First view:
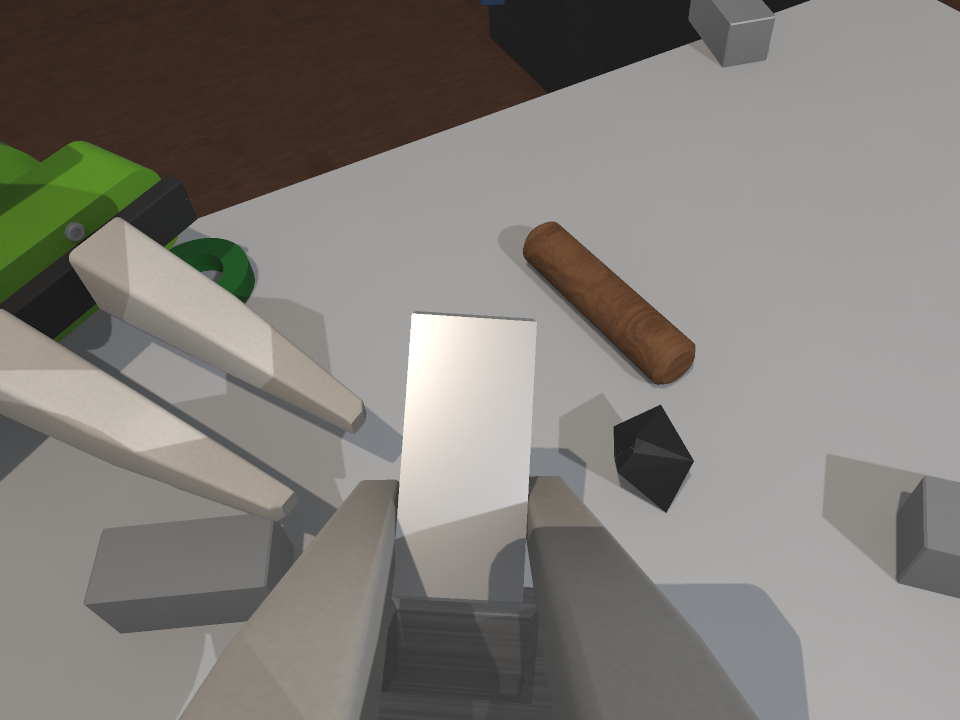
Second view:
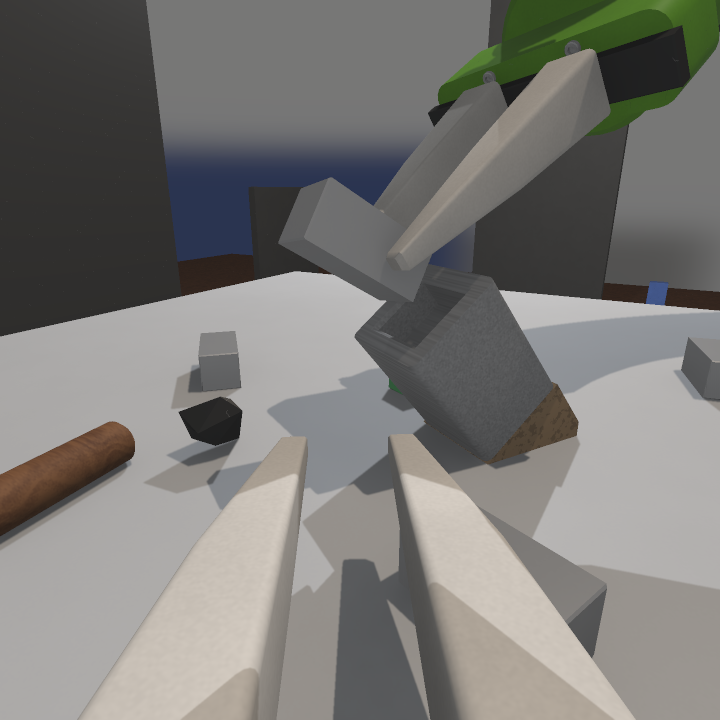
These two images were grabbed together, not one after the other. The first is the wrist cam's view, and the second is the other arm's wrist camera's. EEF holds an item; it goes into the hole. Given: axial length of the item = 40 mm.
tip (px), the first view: [456, 591]
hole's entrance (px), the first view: [452, 643]
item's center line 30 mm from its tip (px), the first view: [468, 388]
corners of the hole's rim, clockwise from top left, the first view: [396, 600], [531, 609], [521, 696], [359, 683]
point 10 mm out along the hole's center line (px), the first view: [451, 584]
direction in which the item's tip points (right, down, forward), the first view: [-0.06, 0.99, -0.13]
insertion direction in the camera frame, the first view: [0.00, 0.98, 0.21]
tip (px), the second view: [406, 276]
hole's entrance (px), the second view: [418, 309]
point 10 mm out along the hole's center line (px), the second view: [402, 287]
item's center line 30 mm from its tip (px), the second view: [331, 229]
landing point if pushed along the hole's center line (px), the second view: [424, 300]
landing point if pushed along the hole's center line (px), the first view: [456, 658]
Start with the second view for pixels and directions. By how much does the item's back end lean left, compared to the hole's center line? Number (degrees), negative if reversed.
19
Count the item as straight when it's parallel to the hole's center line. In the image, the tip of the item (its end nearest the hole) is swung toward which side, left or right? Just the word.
right
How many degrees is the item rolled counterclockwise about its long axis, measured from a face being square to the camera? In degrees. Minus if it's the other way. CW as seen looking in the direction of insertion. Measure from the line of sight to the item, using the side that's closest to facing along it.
19
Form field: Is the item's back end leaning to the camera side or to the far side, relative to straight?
The back end leans 7° to the camera side.
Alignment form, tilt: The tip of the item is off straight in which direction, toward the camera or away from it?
The tip is off straight by 7° away from the camera.
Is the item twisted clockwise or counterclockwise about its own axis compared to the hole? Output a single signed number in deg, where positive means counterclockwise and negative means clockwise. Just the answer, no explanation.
9
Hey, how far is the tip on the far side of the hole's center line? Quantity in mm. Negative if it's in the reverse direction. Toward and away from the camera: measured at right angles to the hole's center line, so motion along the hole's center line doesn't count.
2.7
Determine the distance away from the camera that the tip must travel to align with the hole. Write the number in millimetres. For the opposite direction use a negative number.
-2.7
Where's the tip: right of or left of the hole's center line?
right
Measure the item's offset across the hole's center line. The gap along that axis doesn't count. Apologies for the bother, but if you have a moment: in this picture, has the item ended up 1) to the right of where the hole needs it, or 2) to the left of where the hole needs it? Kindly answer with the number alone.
1
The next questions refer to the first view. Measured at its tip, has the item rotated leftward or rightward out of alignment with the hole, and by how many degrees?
Leftward, 4°
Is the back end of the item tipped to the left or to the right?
right
